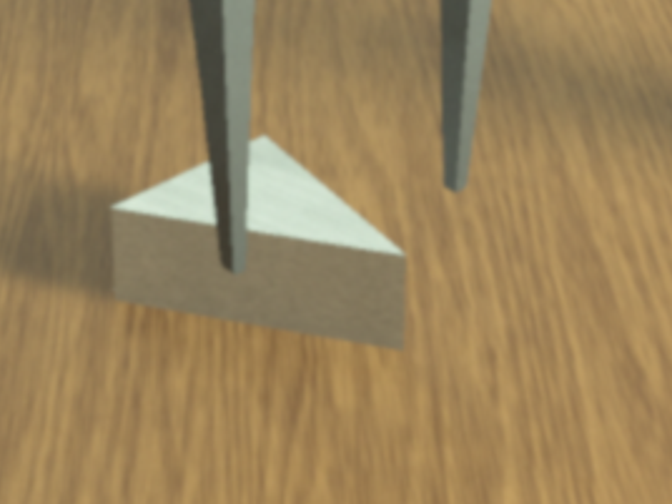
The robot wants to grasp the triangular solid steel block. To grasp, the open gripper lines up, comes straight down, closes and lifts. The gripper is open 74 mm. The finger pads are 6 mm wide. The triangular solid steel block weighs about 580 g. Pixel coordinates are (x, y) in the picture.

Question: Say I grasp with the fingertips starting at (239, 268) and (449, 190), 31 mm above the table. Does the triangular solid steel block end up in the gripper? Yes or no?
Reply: No
